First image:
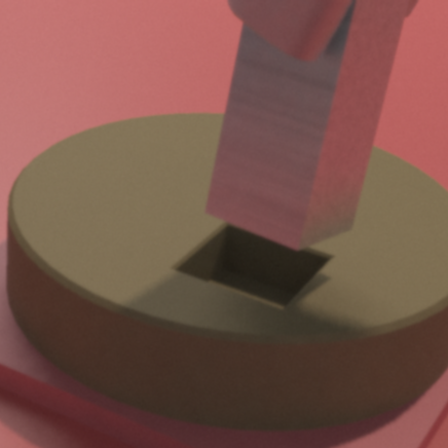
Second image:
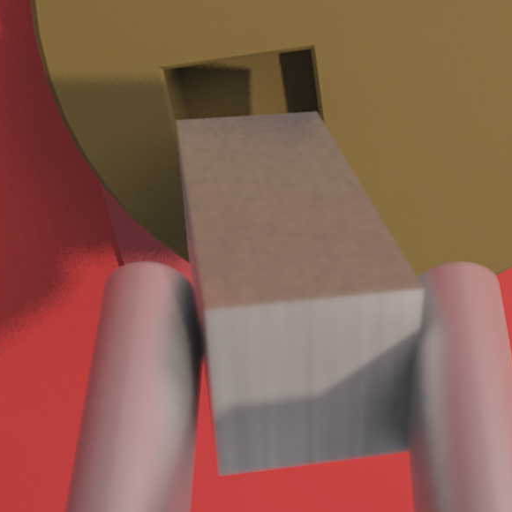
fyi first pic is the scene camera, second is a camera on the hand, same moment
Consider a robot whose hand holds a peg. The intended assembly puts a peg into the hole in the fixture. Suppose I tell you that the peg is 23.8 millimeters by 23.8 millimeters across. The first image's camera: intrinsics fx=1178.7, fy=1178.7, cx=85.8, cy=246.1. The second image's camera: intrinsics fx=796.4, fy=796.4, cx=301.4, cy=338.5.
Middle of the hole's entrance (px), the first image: (253, 262)
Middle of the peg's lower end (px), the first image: (278, 221)
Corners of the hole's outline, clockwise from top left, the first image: (174, 268), (228, 222), (331, 256), (282, 307)
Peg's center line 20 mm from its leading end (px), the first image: (298, 134)
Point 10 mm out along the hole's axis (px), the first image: (259, 223)
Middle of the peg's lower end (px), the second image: (250, 182)
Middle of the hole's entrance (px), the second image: (249, 132)
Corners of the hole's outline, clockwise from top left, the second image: (162, 70), (310, 49), (329, 189), (194, 206)
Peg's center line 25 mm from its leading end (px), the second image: (271, 247)
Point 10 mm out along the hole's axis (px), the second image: (246, 153)
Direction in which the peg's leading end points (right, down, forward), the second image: [-0.18, -0.55, 0.81]
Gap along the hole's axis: 0.0121 m
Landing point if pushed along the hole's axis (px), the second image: (253, 155)
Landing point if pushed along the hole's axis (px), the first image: (272, 268)
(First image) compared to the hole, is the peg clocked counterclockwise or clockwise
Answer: clockwise
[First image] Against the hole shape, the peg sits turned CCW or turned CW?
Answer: CW
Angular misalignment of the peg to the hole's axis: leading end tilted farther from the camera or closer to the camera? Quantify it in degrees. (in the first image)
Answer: 9.7° closer
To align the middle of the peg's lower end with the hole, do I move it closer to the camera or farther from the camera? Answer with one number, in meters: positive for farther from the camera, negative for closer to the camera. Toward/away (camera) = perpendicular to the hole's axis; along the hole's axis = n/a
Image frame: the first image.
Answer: 0.0016
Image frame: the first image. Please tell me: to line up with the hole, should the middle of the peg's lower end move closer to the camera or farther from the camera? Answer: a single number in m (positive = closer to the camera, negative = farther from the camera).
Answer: -0.0016
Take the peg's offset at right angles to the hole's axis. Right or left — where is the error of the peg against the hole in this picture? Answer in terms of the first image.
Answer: Right
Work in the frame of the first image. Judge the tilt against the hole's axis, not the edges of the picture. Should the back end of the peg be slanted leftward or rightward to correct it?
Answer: It should be slanted leftward.
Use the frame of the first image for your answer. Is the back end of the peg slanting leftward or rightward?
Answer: It slants rightward.
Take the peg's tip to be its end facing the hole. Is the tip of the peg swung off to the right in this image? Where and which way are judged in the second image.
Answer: No.
